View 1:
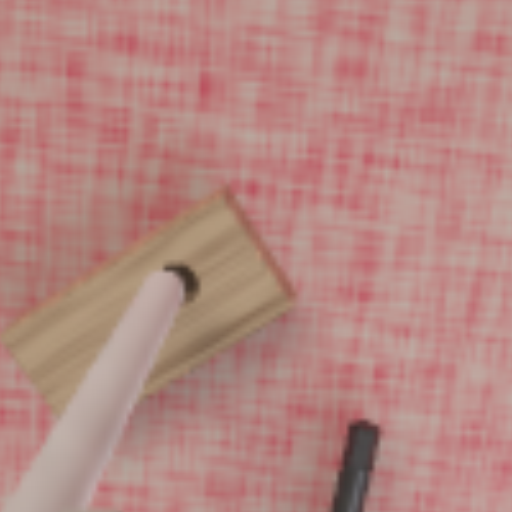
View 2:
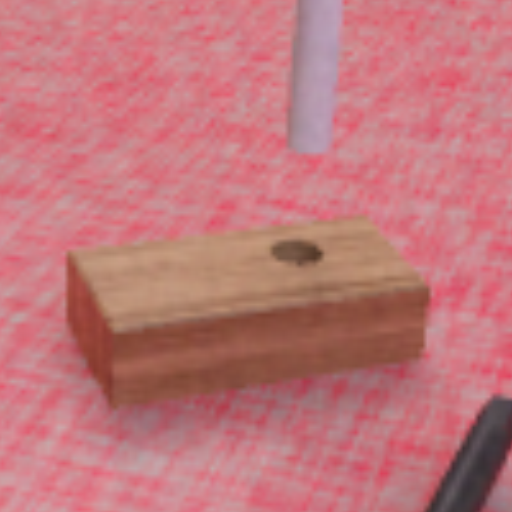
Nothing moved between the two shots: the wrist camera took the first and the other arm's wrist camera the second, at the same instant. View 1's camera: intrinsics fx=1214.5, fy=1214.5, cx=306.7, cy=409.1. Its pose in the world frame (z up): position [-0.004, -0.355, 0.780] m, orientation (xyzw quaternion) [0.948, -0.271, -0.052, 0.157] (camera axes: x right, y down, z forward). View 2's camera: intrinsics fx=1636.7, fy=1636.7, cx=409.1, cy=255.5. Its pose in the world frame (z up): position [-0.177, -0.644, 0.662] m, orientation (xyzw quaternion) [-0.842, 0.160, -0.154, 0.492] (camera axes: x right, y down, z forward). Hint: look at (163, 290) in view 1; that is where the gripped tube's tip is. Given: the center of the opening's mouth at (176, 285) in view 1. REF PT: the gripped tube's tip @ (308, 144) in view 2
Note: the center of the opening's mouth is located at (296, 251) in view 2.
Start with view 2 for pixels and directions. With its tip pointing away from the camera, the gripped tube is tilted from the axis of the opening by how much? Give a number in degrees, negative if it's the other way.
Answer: 0
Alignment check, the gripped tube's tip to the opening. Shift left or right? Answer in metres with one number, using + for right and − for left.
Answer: -0.001
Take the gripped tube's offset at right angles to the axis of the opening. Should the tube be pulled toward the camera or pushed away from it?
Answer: pulled
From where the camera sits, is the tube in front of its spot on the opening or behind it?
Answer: behind
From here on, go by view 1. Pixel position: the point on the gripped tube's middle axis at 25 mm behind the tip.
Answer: (147, 321)
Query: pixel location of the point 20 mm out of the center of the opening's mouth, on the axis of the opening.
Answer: (165, 307)
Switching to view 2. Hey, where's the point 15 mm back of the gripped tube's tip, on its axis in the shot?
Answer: (314, 70)
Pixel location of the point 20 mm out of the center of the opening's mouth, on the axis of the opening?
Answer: (304, 157)
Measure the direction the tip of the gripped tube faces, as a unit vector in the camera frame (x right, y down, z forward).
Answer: [-0.10, 0.88, 0.47]
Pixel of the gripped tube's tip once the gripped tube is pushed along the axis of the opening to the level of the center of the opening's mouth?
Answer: (300, 242)
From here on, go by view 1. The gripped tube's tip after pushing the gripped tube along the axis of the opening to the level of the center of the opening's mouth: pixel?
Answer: (175, 268)
